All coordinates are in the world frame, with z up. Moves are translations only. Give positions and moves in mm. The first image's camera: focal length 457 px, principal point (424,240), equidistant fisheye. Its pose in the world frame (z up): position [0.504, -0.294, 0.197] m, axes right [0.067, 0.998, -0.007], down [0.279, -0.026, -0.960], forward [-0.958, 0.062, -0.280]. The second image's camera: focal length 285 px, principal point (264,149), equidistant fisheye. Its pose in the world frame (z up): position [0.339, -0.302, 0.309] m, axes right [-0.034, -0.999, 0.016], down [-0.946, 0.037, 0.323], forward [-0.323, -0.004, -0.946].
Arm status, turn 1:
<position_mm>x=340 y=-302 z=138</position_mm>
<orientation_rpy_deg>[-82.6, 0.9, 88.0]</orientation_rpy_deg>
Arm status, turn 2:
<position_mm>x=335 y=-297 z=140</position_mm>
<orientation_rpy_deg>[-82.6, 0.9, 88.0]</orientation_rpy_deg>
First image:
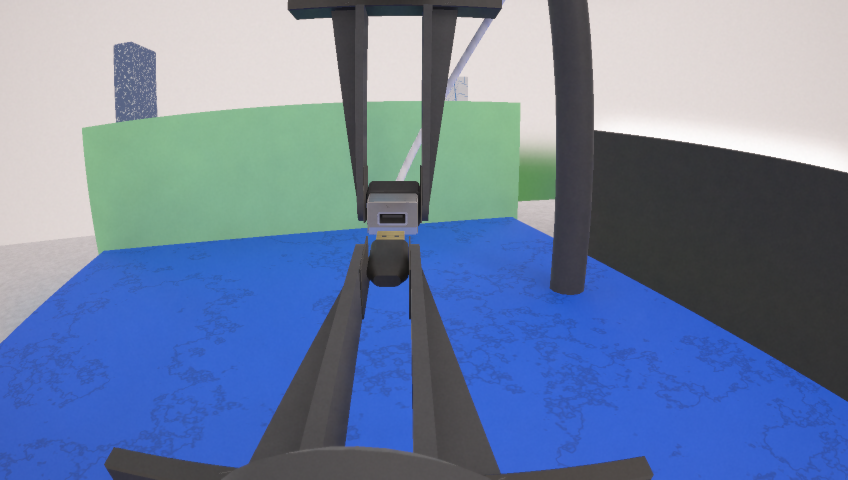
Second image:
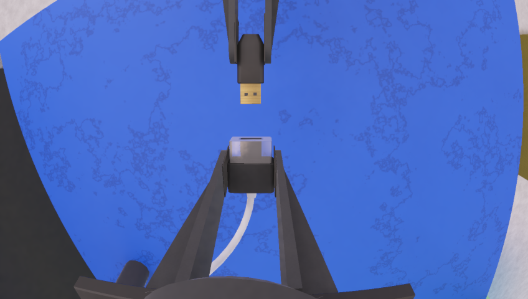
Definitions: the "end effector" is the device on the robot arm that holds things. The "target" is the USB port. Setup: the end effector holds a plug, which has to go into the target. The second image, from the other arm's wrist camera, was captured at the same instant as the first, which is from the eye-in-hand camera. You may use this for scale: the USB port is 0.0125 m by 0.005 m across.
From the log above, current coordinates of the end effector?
x=335 y=-297 z=140

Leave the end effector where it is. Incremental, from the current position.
x=0 y=0 z=0

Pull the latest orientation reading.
[-82.6, 0.9, 88.0]
